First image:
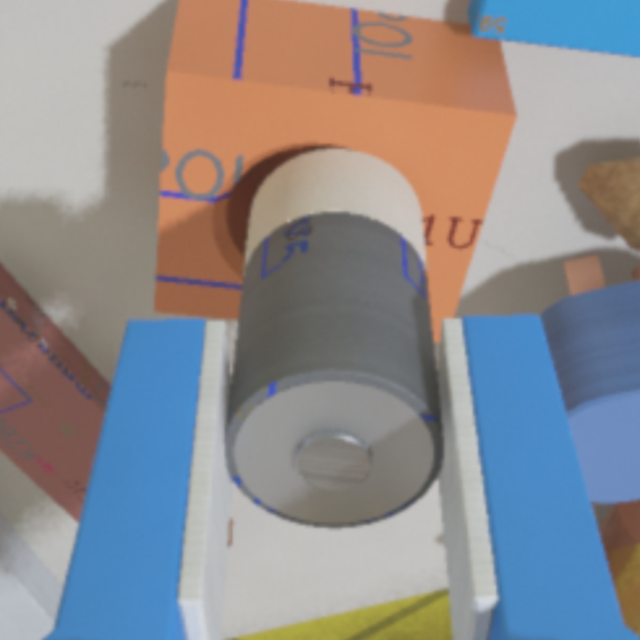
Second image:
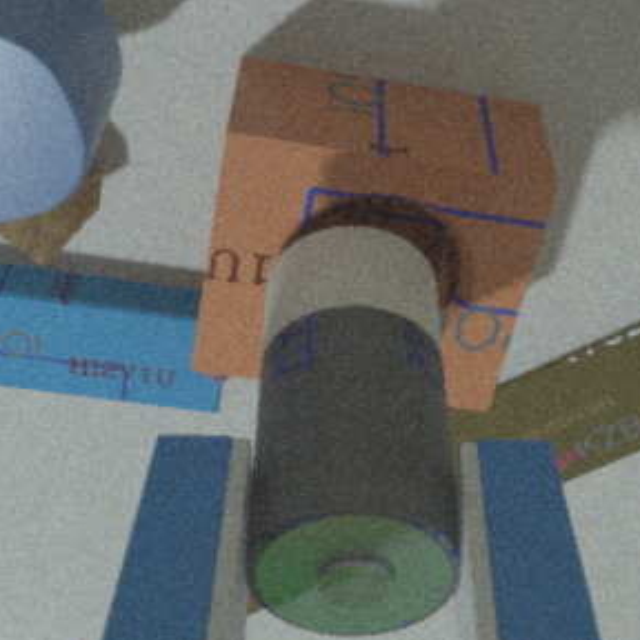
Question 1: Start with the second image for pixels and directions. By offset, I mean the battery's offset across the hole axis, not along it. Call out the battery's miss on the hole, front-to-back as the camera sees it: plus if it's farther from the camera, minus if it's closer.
+2 mm

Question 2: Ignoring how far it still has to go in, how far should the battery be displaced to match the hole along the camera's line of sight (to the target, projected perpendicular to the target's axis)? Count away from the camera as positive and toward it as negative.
-2 mm

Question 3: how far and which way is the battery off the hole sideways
4 mm left

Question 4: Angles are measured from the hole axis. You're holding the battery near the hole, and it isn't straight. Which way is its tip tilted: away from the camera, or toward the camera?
toward

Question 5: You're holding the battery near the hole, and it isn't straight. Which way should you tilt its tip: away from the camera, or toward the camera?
away
